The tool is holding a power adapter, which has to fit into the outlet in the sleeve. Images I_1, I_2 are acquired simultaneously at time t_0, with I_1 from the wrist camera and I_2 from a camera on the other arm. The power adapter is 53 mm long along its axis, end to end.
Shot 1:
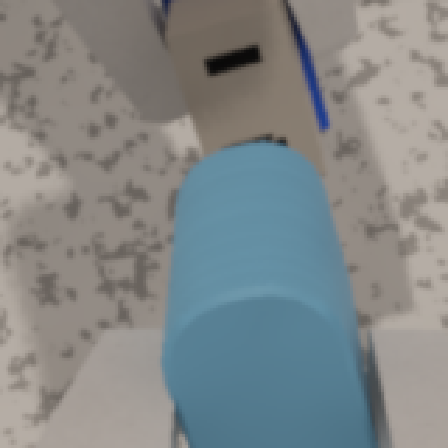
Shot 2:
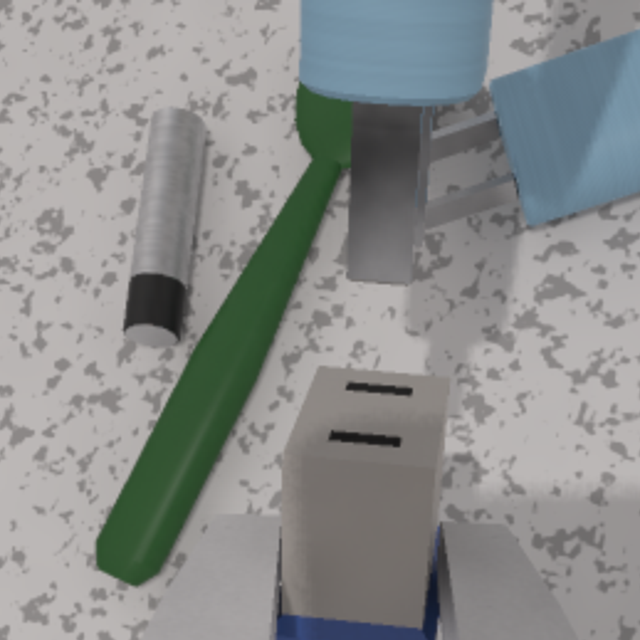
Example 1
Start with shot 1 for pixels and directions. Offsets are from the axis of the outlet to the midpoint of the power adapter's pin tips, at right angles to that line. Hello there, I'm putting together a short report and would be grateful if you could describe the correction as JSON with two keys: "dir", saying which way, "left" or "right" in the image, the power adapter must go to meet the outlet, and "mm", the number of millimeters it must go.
{"dir": "left", "mm": 2}
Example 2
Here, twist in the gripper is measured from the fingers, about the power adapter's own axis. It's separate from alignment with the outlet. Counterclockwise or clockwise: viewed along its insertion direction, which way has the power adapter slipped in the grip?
It has slipped counterclockwise in the grip.
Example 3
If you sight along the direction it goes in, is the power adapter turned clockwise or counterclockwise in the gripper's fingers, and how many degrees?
Counterclockwise, 16.3 degrees
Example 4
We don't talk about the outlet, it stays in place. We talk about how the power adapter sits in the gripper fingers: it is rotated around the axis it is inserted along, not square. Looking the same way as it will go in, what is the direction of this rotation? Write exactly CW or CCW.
CCW
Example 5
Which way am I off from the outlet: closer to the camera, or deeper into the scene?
Deeper into the scene.
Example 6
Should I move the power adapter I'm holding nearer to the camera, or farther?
I should move it nearer.
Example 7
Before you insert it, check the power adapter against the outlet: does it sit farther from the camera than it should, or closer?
Farther
